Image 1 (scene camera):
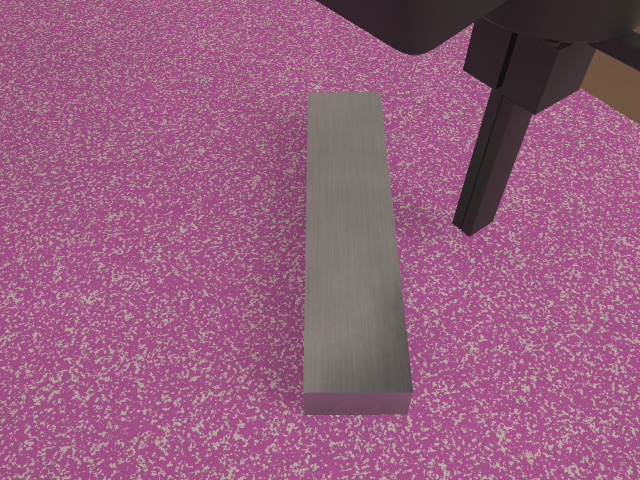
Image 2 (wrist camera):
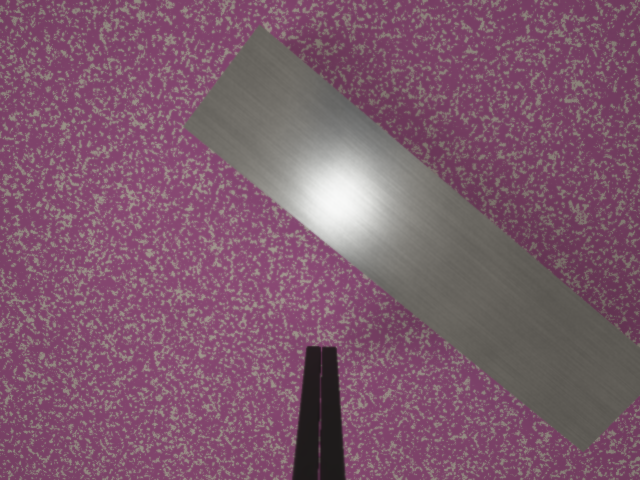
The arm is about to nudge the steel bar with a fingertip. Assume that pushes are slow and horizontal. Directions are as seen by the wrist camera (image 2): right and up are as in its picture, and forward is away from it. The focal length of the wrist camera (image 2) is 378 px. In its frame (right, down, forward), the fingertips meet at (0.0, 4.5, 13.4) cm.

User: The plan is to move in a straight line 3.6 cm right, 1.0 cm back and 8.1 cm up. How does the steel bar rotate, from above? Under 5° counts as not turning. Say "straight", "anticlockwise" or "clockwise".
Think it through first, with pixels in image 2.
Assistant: The push goes from (321, 367) to (430, 131).
In image 2, it goes mostly up.
The center of mass is at (423, 247).
The push's line passes left of the center of mass.
Pushing up, left of the center of mass, turns it clockwise.
Answer: clockwise
